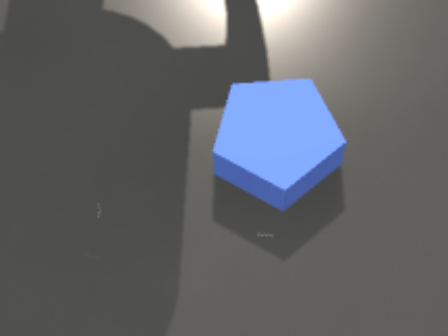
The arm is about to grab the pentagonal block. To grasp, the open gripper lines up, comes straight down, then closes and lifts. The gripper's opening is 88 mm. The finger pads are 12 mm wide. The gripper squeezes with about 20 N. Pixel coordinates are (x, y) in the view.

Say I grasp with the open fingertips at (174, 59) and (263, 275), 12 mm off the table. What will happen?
A finger catches its edge, and pushes it aside.
